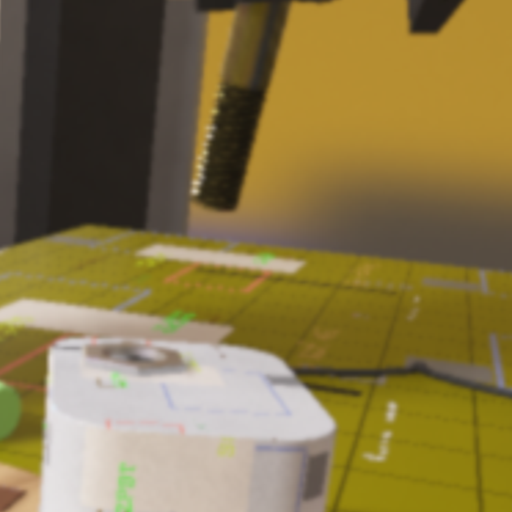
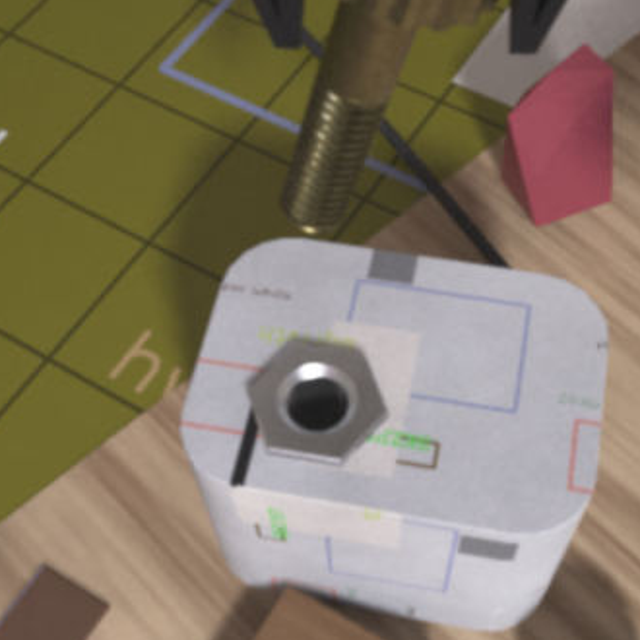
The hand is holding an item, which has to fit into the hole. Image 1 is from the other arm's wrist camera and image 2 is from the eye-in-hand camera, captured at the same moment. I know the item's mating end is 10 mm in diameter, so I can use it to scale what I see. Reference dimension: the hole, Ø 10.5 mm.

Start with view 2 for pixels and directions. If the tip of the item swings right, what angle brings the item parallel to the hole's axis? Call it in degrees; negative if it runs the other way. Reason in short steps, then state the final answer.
Tip at (311, 208)
30 mm back along its center line: (369, 40)
If it were straight, that would be at (298, 41)
The difference has a component of 71.1 px right
At about 8.47 px/mm, that's 71.1 / 8.47 = 8.4 mm
Its back end leans asin(8.4 / 30) = 16° that way, so its tip points left
So: +16
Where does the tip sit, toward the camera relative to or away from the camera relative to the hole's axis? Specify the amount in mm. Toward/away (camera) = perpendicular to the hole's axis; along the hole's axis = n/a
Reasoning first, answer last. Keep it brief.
View 2: tip at (311, 208), hole at (317, 399)
View 1: tip at (214, 203), hole at (133, 353)
Let g be the gap along the axis, d the offset away from view 2's camera, and s the offset to the right in view 2
s ≈ 1.6 mm
In view 2 it looks 27.3 mm out along the axis: 0.49 g + 0.87 d - 0.01 s = 27.3
In view 1 it looks 31.4 mm out along the axis: 0.97 g + 0.08 d - 0.21 s = 31.4
Solving: g = 31.6 mm, d = 13.6 mm
So: away, 13.6 mm
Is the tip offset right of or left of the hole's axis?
right
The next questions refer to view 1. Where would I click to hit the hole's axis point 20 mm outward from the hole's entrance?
(142, 257)
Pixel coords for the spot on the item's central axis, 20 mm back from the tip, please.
(238, 104)
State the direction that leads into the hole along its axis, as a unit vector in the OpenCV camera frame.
[-0.07, 0.95, 0.29]
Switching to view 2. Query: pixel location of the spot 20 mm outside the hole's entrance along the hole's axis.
(310, 333)
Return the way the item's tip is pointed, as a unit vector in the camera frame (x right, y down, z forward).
[-0.26, 0.48, 0.84]
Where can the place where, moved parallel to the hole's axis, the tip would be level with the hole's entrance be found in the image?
(320, 328)
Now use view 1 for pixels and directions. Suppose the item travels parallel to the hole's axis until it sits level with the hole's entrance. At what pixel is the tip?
(198, 355)
